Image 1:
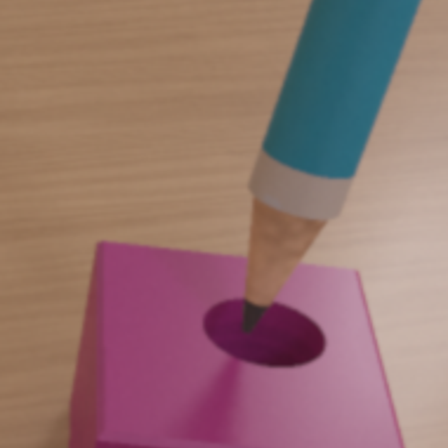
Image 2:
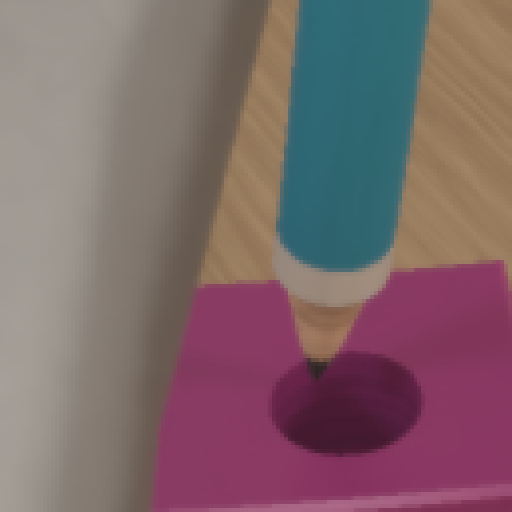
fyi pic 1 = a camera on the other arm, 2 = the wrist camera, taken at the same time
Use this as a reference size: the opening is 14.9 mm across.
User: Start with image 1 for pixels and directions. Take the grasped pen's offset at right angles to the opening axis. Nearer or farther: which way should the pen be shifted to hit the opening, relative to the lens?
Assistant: Farther

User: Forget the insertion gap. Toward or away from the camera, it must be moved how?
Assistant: Away from the camera

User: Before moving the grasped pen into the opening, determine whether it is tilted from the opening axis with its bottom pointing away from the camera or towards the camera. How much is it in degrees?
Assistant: 9° towards

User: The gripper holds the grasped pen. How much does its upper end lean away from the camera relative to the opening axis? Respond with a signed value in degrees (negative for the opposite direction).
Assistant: 9

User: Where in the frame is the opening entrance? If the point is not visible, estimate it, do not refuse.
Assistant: [264, 331]

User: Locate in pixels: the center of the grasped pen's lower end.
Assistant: [246, 331]

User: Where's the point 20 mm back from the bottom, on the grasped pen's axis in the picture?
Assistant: [301, 177]

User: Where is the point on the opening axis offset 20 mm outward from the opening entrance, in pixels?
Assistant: [300, 186]

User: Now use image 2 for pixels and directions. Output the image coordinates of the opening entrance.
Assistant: [345, 402]

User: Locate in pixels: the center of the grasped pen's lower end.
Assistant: [316, 375]

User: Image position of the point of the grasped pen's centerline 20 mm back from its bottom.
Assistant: [333, 244]

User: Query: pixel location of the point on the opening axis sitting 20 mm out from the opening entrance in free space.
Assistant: [336, 255]

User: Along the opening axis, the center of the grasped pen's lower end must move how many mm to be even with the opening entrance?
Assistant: 1.5 mm

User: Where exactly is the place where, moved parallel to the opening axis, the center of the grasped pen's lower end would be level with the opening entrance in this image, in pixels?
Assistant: [317, 386]

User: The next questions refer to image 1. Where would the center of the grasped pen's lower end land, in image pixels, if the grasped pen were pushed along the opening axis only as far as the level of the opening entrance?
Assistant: [243, 341]

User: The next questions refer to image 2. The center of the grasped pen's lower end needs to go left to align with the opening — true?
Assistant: No

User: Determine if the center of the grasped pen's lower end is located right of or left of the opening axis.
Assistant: Left

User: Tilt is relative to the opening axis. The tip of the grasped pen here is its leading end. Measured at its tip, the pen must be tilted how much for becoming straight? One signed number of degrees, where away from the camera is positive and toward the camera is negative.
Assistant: -7°

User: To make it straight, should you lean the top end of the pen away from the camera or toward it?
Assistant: away
